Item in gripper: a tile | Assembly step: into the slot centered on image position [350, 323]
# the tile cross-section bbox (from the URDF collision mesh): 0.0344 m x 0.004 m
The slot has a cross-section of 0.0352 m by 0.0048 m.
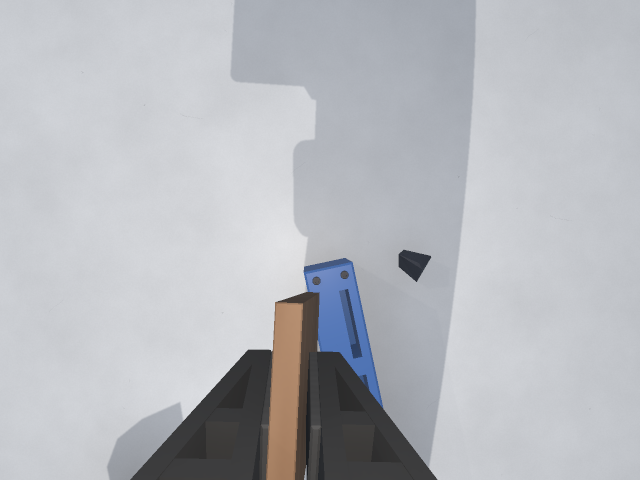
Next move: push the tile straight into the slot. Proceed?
Not yet. Swing the tile's tail end 3.8 degrees to the right and 6.0 degrees toward the bottom of the picture, pivoting on its tip. Turn it 14.4 degrees anticlockwise, as seen from its tail end. Shift the tile 0.0211 m to the right and 0.0101 m toward the bottom of the picture. Then slide it straight in.
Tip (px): (310, 350)
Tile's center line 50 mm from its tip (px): (294, 395)
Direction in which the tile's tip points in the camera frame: [0.04, 0.10, 0.99]
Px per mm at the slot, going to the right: 2.0
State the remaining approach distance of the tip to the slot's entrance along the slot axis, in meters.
Can't tell exactly from nearly end-on: about 0.0710 to 0.0940 m. A look from the side would settle it.
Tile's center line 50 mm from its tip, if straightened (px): (313, 424)
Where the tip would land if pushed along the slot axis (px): (308, 304)
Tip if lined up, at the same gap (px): (381, 383)
